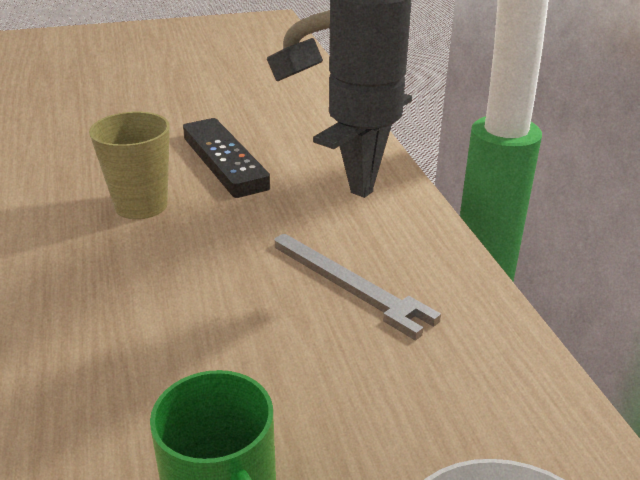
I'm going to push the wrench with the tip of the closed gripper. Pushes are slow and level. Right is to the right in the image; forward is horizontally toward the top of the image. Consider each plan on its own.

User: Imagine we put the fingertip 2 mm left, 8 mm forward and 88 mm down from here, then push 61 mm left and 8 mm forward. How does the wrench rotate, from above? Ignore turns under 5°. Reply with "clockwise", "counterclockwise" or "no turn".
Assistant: counterclockwise

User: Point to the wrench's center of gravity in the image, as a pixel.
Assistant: (354, 284)

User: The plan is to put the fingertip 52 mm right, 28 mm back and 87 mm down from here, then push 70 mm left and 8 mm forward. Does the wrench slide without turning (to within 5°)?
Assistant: Yes.
